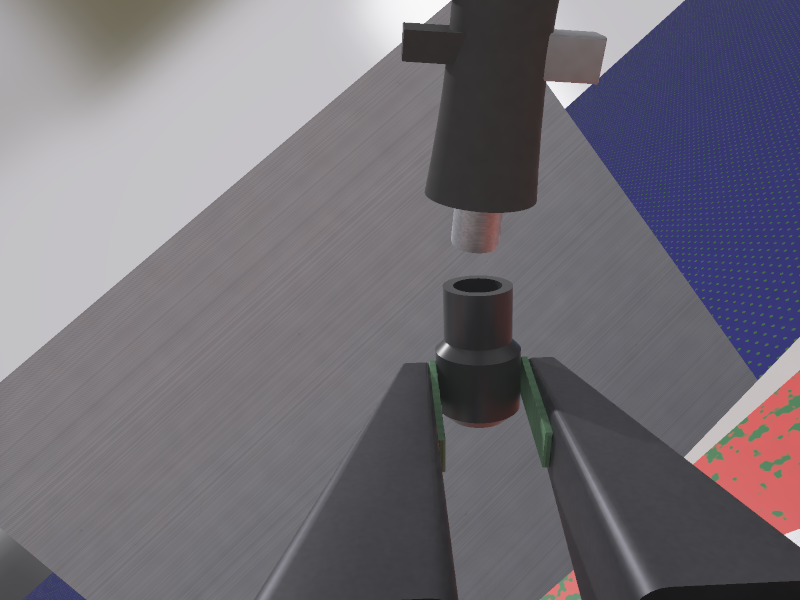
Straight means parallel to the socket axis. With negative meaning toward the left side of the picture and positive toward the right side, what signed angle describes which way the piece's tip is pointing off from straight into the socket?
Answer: -7°

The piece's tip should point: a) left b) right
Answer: b

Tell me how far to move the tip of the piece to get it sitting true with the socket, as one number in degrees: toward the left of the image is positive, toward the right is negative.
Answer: -7°

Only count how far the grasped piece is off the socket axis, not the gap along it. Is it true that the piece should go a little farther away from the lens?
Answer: No

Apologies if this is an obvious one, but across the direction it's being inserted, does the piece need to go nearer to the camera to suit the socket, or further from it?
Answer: nearer

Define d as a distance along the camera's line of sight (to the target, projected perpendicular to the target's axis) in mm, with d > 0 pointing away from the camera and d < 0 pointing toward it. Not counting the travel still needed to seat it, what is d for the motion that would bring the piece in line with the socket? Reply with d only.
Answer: -1

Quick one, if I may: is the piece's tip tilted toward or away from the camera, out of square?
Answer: Away

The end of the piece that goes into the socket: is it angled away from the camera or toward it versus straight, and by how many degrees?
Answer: Away from the camera, 10°
